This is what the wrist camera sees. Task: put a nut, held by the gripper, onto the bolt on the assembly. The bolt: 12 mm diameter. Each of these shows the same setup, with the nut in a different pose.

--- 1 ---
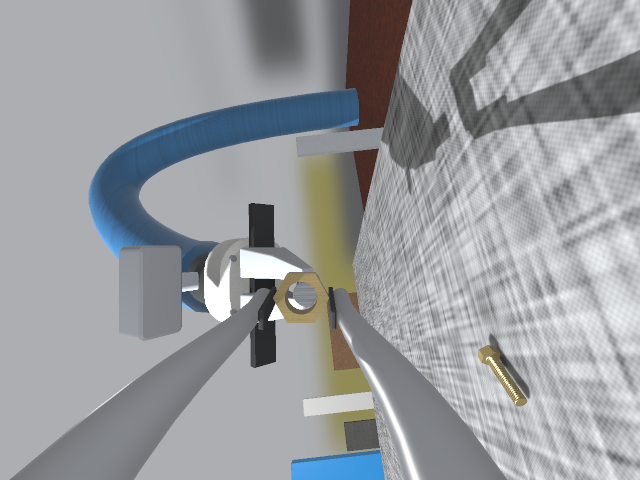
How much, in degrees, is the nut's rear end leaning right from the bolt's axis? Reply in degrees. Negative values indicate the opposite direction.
0
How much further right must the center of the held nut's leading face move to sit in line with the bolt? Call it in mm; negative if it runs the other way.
+0.2
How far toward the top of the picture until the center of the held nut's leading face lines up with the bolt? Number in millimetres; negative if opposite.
-2.2
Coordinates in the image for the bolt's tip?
[304, 294]
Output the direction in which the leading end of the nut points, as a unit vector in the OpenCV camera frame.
[0.00, 0.04, 1.00]

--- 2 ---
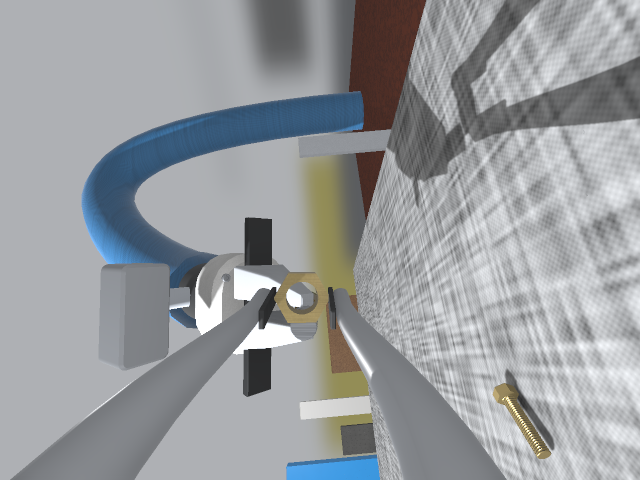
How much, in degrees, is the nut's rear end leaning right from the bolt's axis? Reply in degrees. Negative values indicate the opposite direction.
+5
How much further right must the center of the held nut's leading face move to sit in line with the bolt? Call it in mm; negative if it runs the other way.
+0.9
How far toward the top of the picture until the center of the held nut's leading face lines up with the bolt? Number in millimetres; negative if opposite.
-13.9
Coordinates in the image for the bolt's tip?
[303, 327]
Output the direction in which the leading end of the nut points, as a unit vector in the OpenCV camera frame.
[-0.09, 0.04, 1.00]

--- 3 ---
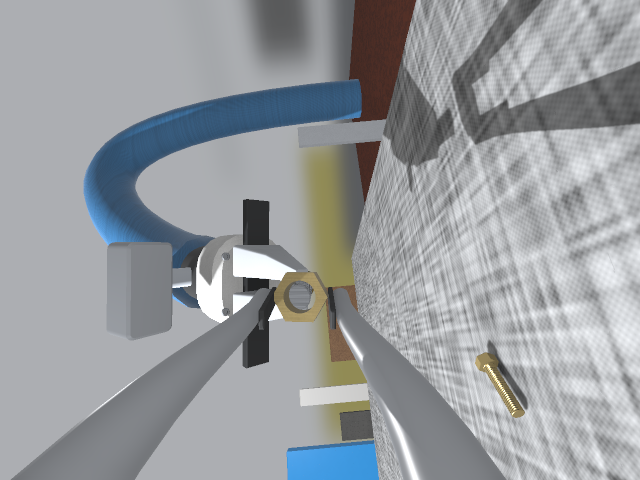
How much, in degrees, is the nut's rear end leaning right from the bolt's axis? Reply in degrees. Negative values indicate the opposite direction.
-7
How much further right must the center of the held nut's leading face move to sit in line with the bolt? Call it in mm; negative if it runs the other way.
-3.3
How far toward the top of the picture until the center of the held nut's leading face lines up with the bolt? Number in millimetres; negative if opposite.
-3.3
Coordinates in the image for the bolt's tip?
[297, 297]
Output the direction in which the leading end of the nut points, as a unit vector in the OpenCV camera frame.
[0.11, 0.08, 0.99]

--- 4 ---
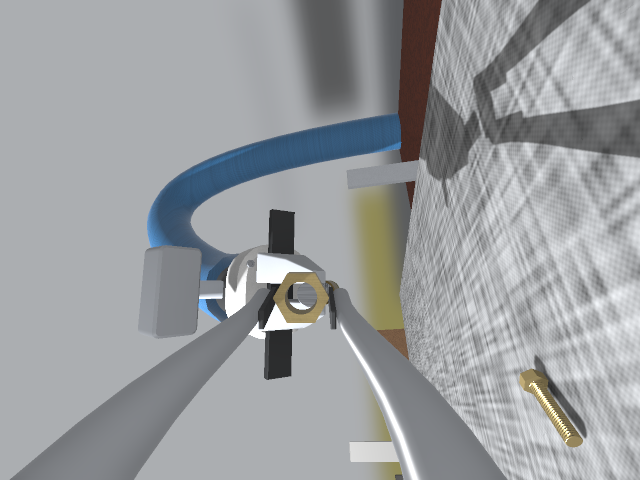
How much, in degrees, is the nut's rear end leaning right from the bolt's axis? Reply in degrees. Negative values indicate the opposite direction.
+9
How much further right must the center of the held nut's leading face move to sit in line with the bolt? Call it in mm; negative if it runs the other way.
+1.5
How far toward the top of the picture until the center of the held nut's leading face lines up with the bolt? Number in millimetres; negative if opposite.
+0.1
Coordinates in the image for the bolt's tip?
[309, 294]
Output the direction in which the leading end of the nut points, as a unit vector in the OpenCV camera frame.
[0.00, 0.04, 1.00]

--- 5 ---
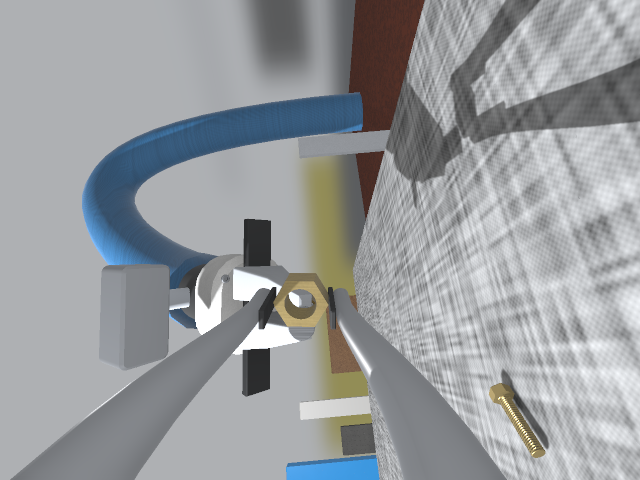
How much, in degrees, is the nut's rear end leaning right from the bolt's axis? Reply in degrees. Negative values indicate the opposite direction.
-4
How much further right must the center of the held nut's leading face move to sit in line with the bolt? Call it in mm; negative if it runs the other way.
-1.0
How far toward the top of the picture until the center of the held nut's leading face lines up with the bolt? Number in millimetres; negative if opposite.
-14.7
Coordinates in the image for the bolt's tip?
[301, 327]
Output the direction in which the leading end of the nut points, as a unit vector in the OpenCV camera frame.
[0.07, -0.22, 0.97]

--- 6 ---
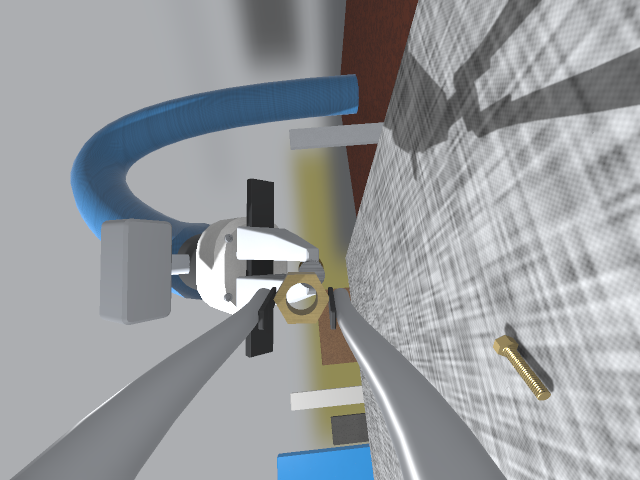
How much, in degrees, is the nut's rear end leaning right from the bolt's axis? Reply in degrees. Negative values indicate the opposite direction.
+3
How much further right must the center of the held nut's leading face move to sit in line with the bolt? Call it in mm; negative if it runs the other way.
+4.3
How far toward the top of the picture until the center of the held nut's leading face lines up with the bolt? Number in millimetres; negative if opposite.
+8.2
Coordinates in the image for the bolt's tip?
[311, 275]
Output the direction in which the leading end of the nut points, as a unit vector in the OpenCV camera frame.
[-0.09, 0.00, 1.00]
